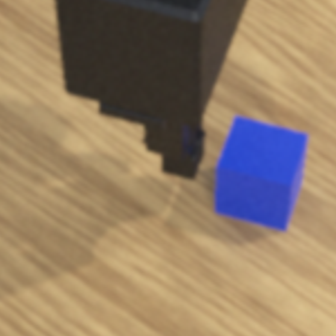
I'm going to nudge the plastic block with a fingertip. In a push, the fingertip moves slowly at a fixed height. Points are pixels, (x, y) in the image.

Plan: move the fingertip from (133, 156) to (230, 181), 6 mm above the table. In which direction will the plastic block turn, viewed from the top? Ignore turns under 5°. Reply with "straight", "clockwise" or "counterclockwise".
straight
